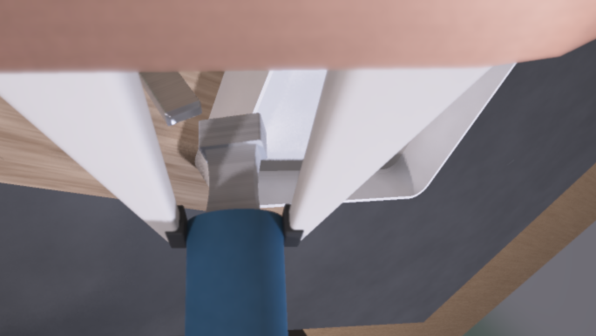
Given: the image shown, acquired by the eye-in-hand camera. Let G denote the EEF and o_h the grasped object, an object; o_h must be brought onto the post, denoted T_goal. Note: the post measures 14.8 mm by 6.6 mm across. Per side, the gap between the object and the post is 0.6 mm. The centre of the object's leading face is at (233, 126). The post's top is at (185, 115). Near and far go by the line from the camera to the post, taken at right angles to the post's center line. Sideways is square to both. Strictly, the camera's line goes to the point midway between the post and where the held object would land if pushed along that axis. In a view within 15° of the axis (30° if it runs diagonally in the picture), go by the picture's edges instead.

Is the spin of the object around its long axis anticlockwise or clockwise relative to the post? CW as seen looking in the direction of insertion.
Anticlockwise
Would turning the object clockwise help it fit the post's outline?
Yes.
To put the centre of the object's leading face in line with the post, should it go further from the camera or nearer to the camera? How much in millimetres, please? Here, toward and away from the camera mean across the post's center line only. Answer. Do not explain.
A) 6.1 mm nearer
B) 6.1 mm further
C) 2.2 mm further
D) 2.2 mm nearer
A
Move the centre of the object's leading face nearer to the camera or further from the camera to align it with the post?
Nearer
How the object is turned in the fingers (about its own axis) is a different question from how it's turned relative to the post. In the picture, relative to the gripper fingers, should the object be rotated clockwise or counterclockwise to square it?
It should be rotated clockwise.
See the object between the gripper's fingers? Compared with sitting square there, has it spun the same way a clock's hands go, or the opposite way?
It has spun the opposite way to a clock's hands, by 12°.
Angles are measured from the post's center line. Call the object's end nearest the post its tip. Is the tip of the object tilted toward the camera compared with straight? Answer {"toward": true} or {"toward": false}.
{"toward": true}
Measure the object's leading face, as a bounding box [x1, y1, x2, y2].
[198, 111, 266, 139]
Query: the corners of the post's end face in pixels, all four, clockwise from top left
(169, 116), (199, 105), (201, 114), (171, 125)
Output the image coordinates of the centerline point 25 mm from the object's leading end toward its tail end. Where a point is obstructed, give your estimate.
(233, 187)
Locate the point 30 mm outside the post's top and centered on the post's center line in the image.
(218, 163)
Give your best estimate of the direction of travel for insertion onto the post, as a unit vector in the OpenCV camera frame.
[-0.44, -0.68, 0.59]
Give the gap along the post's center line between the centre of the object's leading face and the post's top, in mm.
13.8
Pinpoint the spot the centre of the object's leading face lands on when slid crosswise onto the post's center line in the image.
(199, 136)
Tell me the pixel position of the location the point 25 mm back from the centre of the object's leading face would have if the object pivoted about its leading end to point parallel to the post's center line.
(264, 167)
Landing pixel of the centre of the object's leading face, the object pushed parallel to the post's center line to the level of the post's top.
(217, 106)
